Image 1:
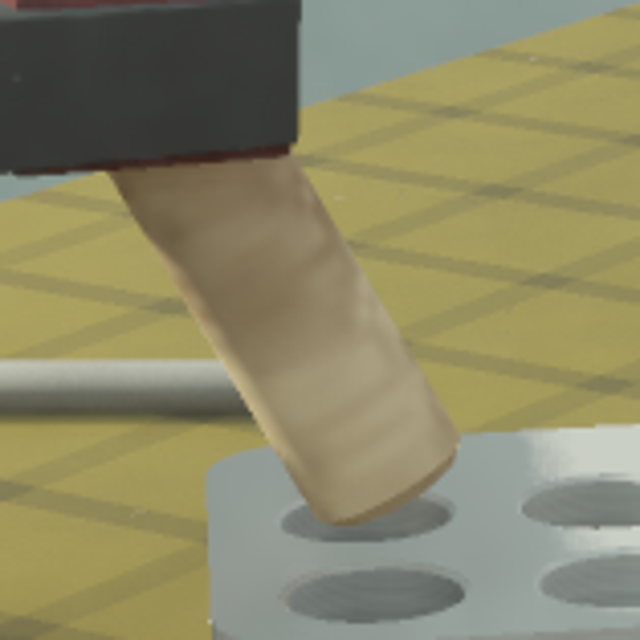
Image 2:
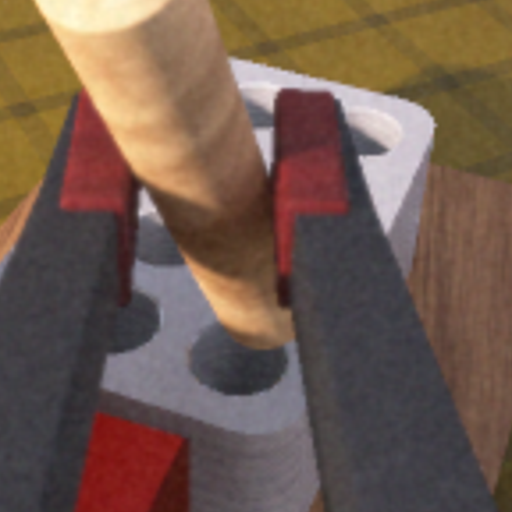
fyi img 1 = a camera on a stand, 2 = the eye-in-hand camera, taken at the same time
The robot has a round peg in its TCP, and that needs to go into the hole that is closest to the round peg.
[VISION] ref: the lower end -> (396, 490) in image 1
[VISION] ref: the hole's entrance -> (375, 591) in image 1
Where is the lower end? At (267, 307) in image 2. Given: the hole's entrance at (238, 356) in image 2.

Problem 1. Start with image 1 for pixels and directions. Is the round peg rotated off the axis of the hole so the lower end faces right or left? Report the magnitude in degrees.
Right, 27°
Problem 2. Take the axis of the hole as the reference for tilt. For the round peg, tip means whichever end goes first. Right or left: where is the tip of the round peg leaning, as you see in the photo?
right
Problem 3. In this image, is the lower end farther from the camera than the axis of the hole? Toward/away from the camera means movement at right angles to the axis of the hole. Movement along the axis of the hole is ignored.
No
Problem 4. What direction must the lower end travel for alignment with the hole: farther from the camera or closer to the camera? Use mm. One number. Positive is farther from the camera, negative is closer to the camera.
3.7
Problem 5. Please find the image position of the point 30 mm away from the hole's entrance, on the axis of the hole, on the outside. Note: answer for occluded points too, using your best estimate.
(363, 282)
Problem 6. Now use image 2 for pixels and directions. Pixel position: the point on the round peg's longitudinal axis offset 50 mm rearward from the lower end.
(203, 170)
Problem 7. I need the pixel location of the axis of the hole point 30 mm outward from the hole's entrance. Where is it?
(244, 221)
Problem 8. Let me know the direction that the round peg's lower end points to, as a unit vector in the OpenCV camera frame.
[0.17, 0.44, 0.88]
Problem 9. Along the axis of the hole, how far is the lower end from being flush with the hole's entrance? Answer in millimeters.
11.0 mm
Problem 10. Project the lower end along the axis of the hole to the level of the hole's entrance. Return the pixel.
(264, 354)
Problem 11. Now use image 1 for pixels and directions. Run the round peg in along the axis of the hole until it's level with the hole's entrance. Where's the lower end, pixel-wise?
(400, 603)
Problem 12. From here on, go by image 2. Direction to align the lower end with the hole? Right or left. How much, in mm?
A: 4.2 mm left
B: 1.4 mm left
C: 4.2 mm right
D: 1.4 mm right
A
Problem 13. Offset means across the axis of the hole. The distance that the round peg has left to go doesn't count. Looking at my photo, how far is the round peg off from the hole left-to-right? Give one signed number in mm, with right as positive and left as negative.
+4.2 mm
